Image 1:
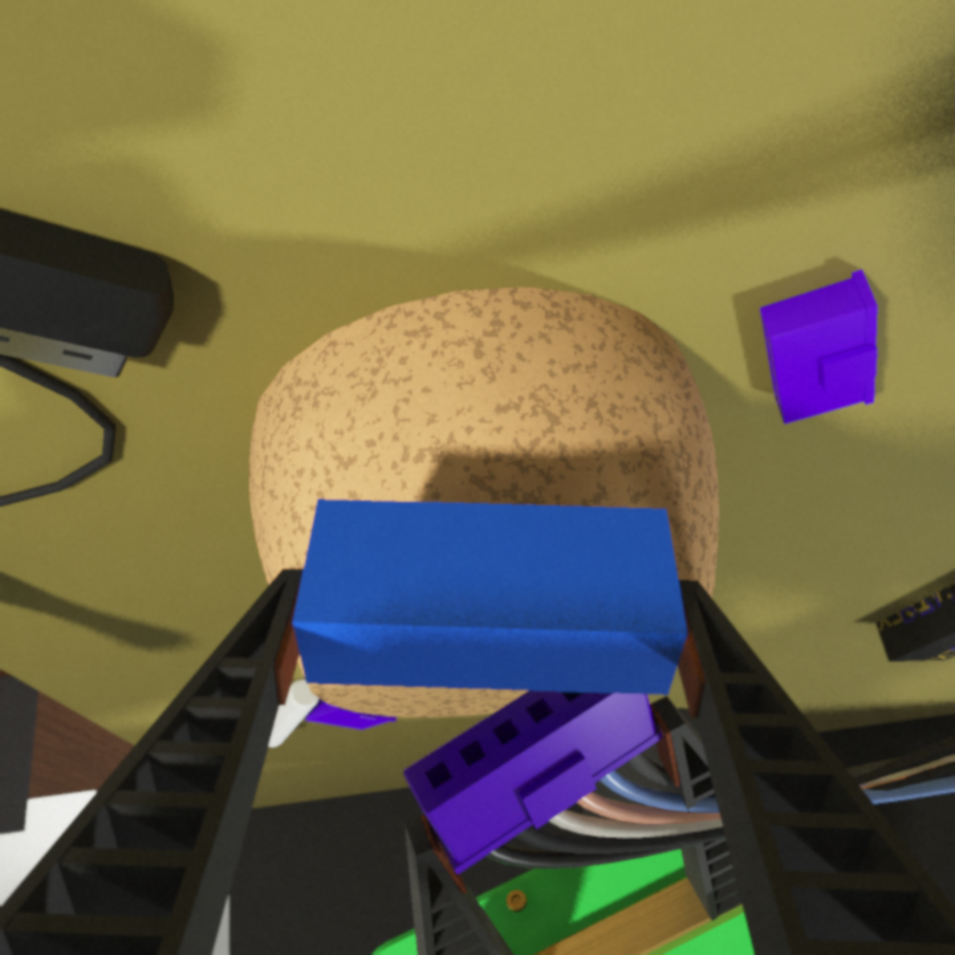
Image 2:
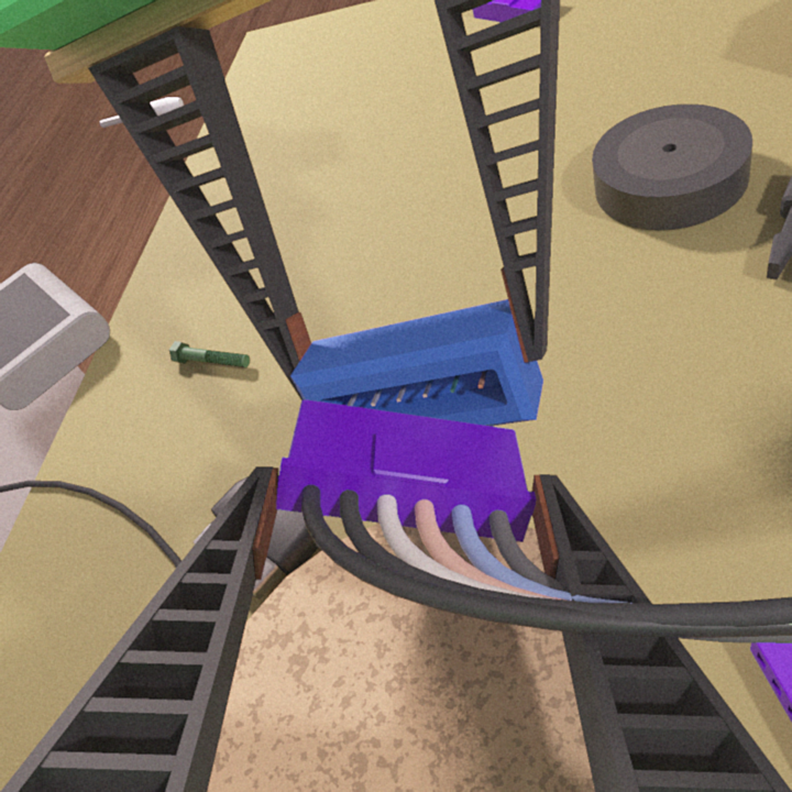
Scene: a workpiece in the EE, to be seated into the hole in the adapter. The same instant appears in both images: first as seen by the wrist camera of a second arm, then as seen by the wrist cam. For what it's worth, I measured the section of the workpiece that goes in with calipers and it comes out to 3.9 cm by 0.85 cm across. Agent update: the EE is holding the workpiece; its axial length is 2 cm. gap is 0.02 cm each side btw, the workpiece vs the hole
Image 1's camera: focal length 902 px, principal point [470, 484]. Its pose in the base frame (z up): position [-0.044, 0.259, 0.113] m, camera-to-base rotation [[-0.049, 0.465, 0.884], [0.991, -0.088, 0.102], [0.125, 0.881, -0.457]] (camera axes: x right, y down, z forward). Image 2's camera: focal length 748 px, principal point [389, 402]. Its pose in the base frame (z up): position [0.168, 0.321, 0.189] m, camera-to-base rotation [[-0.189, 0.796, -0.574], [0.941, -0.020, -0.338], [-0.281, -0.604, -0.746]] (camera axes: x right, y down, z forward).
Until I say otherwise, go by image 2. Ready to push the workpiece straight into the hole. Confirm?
Not yet. Tilt the workpiece's back end 11° to the left and 10° further from the camera, pivoting on its leading end. Turn it 30° anticlockwise, as seen from its back end. Shift the workpiece 1.5 mm to the left and 6.6 mm further from the camera. Then guide it straight in.
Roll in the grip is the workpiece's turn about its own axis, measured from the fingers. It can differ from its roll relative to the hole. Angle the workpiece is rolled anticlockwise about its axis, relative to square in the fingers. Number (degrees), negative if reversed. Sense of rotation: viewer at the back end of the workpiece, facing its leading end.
-8
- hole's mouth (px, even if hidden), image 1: [492, 634]
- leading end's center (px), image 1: [523, 720]
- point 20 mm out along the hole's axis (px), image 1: [488, 707]
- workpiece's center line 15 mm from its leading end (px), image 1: [542, 767]
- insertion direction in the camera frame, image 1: [0.01, -0.70, -0.72]
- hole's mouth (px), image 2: [409, 402]
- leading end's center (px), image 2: [405, 433]
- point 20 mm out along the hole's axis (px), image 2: [383, 466]
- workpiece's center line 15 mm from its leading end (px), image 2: [405, 483]
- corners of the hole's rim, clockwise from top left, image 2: [318, 399], [495, 368], [508, 405], [335, 432]
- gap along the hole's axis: 16.5 mm
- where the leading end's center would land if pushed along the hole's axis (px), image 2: [426, 381]
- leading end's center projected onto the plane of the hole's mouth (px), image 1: [529, 660]
